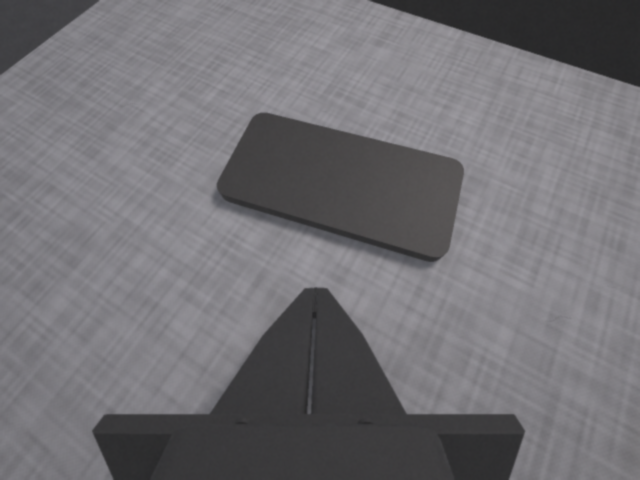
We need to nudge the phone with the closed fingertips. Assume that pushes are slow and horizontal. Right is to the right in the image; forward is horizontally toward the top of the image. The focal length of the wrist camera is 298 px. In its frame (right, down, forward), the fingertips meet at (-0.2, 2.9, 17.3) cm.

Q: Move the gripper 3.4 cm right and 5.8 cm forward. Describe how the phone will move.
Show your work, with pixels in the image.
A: The push goes from (316, 290) to (367, 201).
In the image, it goes mostly up.
The center of mass is at (339, 180).
The push's line passes right of the center of mass.
Pushing up, right of the center of mass, turns it counterclockwise.
Answer: It slides, and turns counterclockwise by about 15° (seen from above).

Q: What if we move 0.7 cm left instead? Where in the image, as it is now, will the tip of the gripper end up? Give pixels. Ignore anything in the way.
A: (304, 290)

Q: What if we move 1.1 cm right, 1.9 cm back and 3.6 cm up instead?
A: (336, 313)

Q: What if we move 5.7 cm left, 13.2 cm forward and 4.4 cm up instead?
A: (221, 62)
